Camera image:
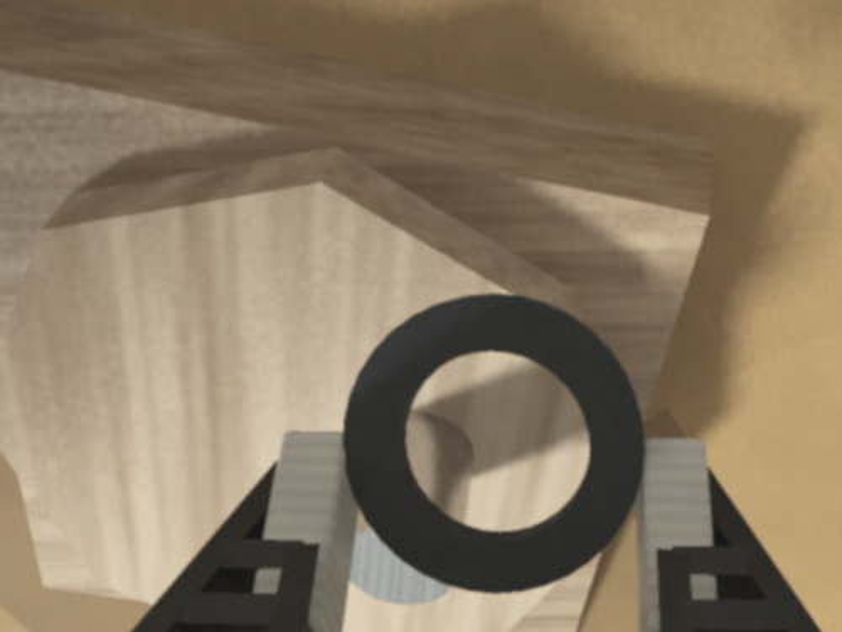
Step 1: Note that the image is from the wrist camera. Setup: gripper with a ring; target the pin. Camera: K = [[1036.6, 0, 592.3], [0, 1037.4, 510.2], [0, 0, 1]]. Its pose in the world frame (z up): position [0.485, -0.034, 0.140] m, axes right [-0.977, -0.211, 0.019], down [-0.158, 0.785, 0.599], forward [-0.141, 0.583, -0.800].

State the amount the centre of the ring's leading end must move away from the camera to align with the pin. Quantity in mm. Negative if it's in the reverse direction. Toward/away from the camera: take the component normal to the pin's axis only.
28.7

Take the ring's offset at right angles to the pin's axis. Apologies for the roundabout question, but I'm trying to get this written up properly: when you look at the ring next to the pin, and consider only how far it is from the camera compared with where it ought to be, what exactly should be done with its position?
Move it farther from the camera

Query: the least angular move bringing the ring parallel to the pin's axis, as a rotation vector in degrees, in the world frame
[-30, -7, 1]

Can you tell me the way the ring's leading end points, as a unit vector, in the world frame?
[-0.12, 0.39, -0.91]

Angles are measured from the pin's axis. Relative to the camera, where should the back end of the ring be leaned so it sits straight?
Away from the camera

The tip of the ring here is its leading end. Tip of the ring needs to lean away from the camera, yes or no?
No

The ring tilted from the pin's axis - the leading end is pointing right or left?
right

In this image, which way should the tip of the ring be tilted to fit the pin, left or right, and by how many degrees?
Left, 7 degrees

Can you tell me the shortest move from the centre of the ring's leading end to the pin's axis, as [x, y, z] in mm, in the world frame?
[7.8, 28.5, -3.7]

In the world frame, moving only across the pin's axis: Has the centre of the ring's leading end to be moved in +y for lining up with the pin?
yes
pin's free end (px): (400, 567)
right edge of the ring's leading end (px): (640, 468)
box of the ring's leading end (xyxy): [353, 293, 643, 580]
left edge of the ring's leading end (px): (355, 414)
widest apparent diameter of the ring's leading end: 292 px
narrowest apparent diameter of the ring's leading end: 283 px
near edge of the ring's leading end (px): (533, 298)
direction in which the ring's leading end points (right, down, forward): [0.02, -0.23, 0.97]
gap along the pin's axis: 8.4 mm
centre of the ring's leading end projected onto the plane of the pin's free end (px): (504, 386)
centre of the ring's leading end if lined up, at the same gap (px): (389, 623)
